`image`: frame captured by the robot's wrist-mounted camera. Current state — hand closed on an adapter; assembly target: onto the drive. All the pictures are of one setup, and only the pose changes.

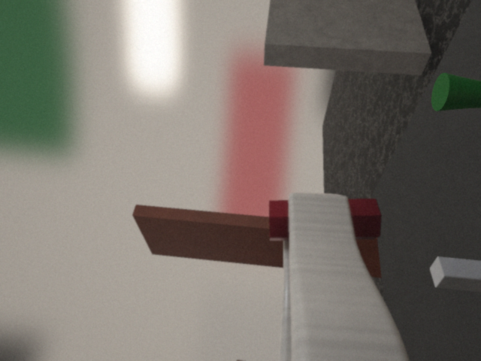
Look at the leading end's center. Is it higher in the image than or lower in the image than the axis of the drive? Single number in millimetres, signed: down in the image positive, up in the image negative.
-14

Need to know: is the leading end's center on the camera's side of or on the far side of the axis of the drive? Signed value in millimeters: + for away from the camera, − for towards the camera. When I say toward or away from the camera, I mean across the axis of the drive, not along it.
13

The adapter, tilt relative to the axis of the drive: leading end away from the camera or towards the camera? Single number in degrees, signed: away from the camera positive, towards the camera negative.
0

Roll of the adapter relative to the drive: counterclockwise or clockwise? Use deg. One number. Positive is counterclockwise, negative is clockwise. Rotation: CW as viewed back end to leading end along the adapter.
0

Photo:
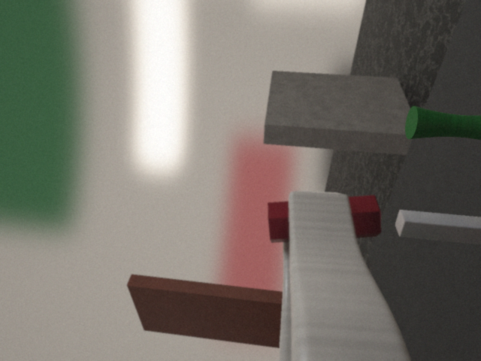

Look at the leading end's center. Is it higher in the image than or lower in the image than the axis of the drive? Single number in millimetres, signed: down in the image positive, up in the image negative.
-1

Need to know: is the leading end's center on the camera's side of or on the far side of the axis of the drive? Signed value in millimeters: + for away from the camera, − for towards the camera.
-1

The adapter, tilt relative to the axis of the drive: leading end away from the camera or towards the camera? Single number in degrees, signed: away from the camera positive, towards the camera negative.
-2

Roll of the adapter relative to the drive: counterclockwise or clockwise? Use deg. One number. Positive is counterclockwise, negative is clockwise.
-11

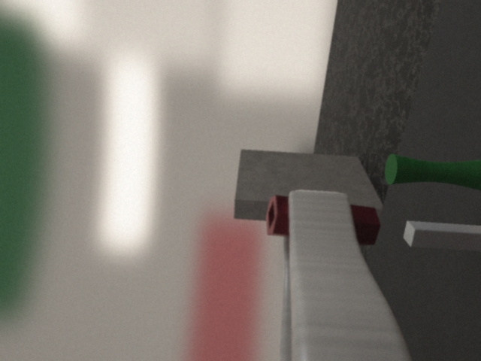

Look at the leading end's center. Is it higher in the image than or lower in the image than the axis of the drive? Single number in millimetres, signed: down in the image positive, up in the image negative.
-1

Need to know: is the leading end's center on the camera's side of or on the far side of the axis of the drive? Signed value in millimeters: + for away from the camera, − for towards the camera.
3

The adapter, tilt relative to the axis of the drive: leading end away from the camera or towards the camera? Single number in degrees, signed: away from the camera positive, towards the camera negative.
10

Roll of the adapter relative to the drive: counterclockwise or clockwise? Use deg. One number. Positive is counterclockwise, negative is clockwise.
-28

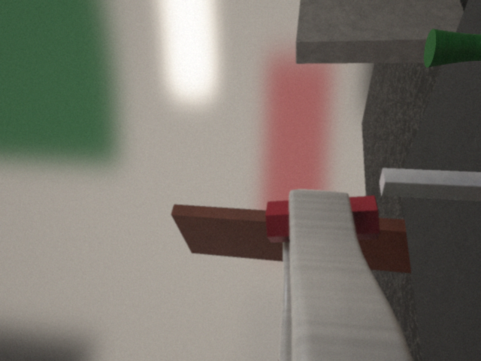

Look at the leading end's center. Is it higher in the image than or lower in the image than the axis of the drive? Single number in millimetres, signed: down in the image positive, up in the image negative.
11

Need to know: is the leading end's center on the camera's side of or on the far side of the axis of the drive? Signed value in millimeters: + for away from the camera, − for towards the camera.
1

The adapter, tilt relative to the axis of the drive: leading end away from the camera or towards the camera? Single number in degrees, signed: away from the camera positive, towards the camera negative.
-4

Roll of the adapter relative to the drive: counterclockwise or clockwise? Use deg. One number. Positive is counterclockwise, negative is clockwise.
8

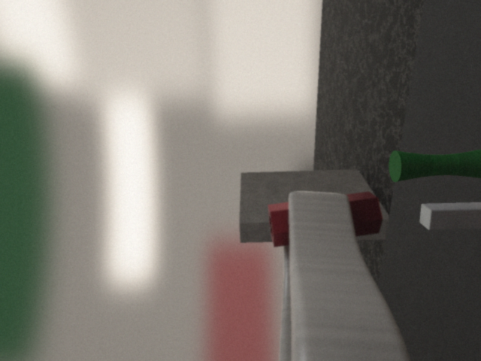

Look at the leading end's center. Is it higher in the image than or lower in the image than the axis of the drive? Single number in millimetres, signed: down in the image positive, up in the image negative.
-2

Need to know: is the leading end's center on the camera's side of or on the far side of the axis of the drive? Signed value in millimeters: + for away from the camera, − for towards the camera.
6

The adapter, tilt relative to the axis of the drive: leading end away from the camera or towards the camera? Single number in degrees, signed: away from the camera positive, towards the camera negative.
1

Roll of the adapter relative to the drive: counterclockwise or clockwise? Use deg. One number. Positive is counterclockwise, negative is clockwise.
1

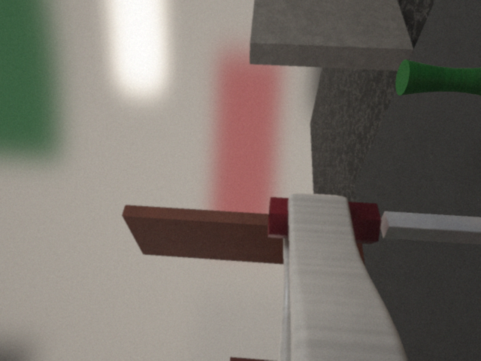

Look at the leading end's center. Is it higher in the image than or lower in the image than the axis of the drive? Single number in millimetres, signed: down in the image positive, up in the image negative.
0

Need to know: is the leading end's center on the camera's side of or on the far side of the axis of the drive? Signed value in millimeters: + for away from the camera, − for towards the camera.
0

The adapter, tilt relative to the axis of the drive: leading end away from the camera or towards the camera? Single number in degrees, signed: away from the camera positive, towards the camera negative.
0

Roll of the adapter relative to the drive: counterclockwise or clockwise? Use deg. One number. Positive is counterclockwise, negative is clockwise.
0

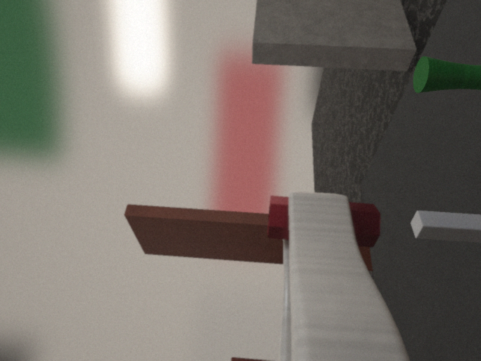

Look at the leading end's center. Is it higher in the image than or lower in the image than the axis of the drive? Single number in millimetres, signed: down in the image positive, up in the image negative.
1

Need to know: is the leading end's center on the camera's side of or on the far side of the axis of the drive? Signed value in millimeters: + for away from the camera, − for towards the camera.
4

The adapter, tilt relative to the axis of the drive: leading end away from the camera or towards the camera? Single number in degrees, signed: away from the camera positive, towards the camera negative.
0

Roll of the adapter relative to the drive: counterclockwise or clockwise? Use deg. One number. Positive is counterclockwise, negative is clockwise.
25

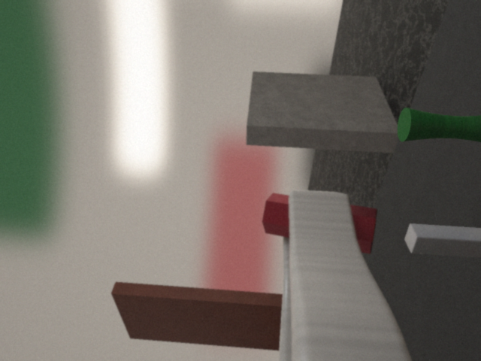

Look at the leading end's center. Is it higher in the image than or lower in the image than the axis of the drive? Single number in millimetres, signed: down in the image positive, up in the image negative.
-1

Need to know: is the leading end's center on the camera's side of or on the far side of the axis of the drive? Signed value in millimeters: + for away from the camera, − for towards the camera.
3

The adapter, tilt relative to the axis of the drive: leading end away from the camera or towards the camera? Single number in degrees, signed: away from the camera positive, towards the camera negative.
-19

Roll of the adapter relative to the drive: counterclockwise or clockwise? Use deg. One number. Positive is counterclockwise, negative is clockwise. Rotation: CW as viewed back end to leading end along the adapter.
10
